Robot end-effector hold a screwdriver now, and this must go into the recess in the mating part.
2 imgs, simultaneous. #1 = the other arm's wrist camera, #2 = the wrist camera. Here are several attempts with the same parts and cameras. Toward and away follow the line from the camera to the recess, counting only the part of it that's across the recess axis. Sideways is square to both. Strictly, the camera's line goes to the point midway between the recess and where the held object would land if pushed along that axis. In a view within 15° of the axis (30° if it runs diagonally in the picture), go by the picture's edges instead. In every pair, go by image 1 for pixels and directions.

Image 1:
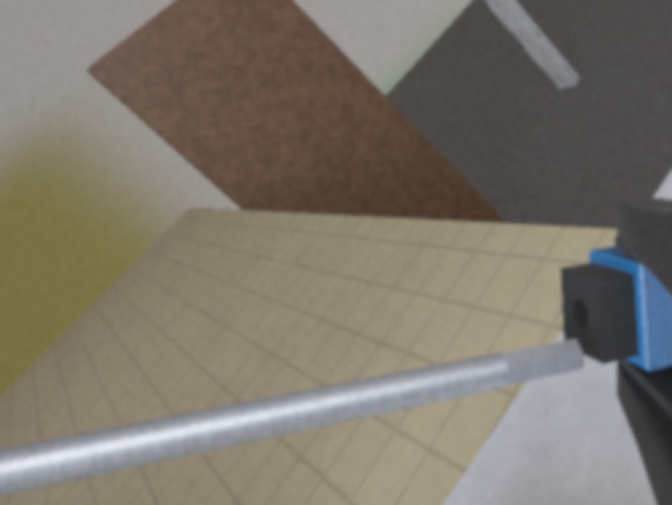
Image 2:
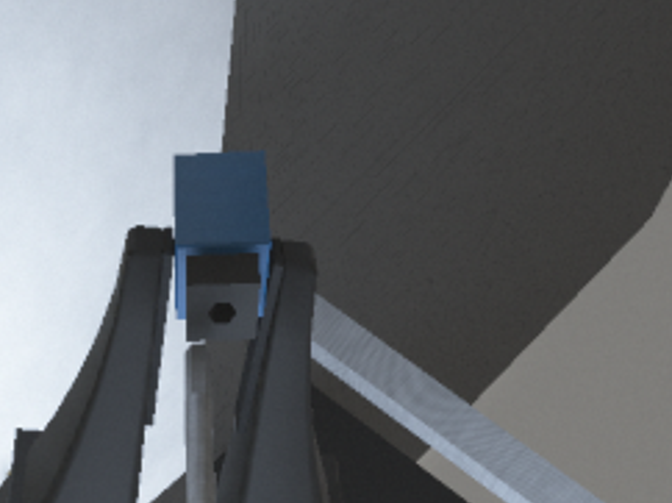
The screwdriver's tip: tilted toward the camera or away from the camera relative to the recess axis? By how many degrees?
toward, 5°
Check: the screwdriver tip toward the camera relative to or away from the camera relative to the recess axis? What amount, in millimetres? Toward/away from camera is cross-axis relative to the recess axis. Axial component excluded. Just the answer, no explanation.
toward, 2 mm
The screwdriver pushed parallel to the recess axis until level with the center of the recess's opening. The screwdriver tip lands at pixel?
[598, 349]

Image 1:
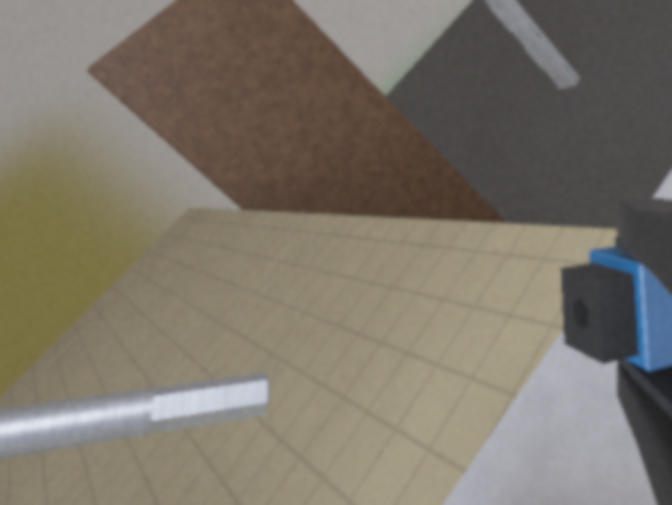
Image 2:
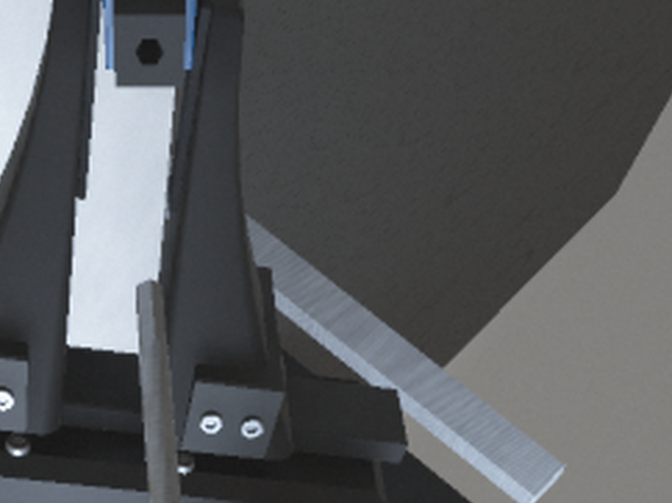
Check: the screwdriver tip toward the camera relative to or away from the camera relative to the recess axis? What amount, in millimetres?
toward, 4 mm
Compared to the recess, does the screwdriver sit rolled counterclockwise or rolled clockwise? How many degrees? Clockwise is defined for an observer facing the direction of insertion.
counterclockwise, 24°
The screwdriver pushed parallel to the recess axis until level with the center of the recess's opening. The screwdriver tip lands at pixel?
[597, 322]

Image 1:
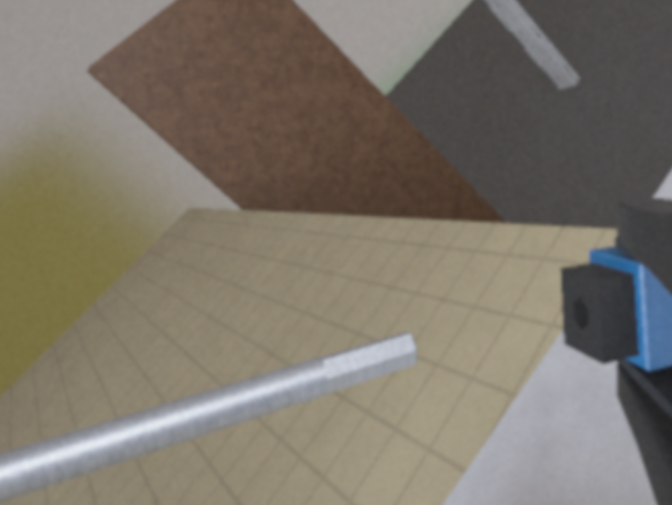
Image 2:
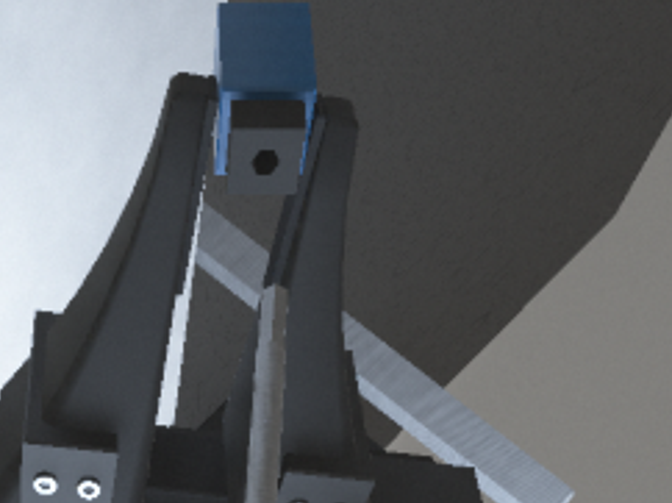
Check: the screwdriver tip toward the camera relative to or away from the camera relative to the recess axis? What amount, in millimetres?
toward, 1 mm
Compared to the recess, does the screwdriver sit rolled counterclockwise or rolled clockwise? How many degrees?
clockwise, 23°
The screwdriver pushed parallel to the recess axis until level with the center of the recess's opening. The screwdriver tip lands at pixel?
[584, 312]
